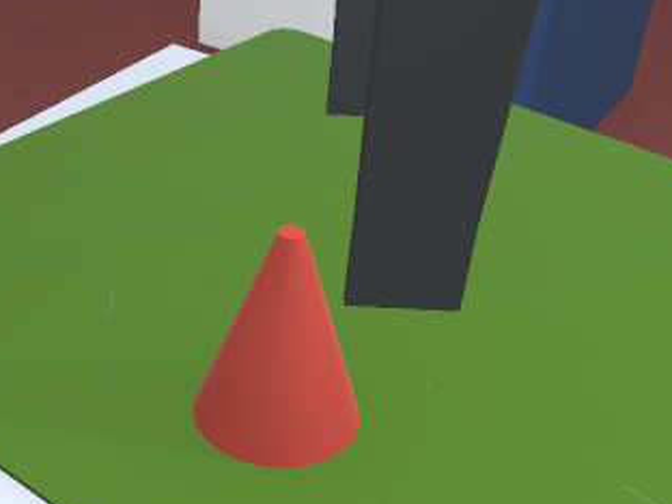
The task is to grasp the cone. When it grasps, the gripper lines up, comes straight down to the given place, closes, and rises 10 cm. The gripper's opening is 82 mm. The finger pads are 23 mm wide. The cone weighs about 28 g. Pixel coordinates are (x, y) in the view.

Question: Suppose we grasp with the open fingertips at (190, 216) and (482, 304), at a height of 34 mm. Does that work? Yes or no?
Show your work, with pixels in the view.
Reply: Way in: clear.
Between the pads: nothing. They close 4 mm to the side of it.
Answer: No
